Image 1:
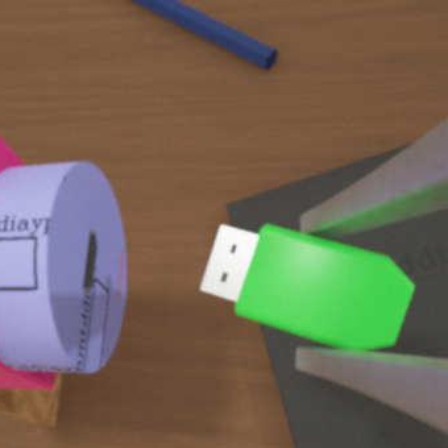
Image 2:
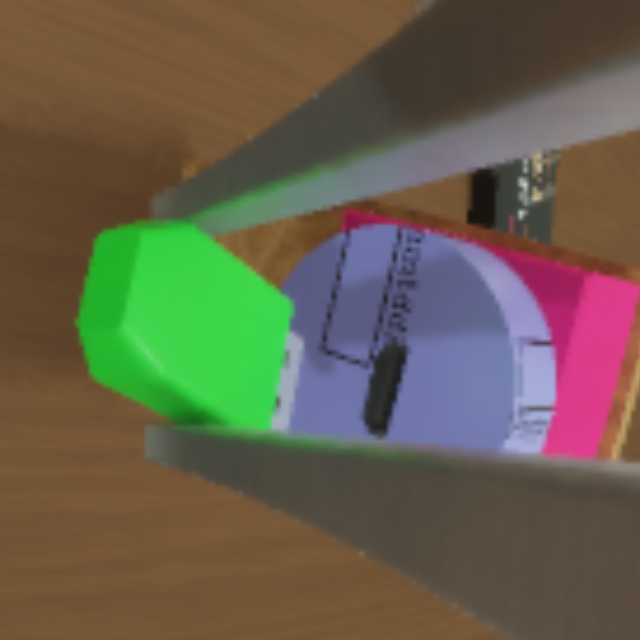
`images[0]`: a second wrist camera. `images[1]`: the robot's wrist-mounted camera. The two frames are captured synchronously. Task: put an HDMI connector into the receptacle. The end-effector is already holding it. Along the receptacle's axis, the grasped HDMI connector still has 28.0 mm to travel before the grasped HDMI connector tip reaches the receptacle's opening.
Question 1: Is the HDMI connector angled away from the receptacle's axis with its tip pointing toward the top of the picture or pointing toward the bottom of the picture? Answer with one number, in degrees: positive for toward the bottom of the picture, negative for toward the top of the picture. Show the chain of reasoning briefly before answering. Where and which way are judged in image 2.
Tip at [281, 390]
30 mm back along its center line: [157, 309]
If it were straight, that would be at [130, 391]
The difference has a component of 81.5 px toward the top of the picture
At about 8.87 px/mm, that's 81.5 / 8.87 = 9.2 mm
Its back end leans asin(9.2 / 30) = 18° that way, so its tip points toward the bottom of the picture
Answer: 18
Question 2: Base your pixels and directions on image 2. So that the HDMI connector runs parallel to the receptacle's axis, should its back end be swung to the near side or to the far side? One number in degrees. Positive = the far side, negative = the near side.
6
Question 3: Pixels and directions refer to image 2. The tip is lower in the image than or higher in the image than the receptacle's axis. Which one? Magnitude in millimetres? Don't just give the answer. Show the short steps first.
Tip at [281, 390], receptacle at [383, 388]
Gap along the axis ≈ 28.0 mm
Pushed straight in, it lands at [383, 390]
Its miss has a component of 1.5 px toward the bottom of the picture
Scale that way ≈ 6.6 px/mm
Offset = 1.5 / 6.6 = 0.2 mm
Answer: Lower, 0.2 mm
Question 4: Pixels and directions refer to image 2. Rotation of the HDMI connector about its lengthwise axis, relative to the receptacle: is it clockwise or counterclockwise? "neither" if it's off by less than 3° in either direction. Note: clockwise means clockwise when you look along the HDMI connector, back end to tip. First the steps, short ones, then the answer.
Across its tip, its midline runs from [271, 441] to [290, 341]
Matched to the receptacle, that would run from [259, 438] to [302, 343]
So it's rolled about 16° counterclockwise
Answer: Counterclockwise
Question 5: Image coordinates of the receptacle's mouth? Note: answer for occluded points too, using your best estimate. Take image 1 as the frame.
[90, 262]
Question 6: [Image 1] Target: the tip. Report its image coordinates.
[213, 258]
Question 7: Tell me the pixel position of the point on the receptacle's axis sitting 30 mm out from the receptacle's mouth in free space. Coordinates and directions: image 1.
[222, 259]
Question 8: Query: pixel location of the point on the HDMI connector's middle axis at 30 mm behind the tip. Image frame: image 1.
[355, 301]
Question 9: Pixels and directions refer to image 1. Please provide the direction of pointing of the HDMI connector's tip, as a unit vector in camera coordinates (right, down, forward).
[-0.87, -0.31, 0.39]
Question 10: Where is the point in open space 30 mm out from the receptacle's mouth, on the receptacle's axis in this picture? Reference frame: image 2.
[272, 389]
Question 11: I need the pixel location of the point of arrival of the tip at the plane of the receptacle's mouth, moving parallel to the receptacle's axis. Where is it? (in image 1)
[90, 261]
